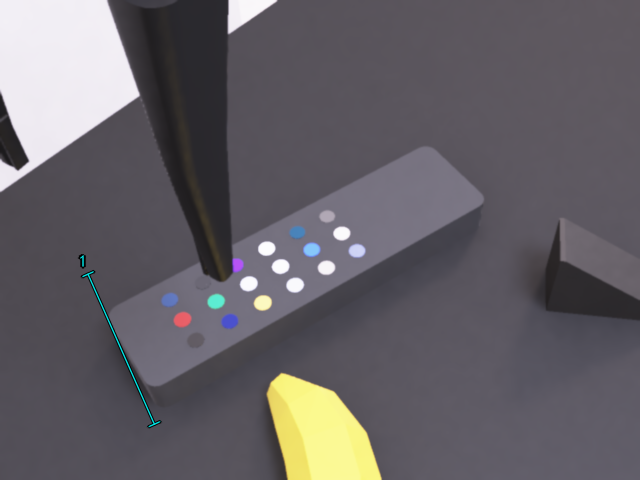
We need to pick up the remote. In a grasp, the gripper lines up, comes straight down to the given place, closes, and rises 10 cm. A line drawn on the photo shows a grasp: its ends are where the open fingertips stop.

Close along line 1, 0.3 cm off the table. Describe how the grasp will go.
A finger catches its edge, and pushes it aside.
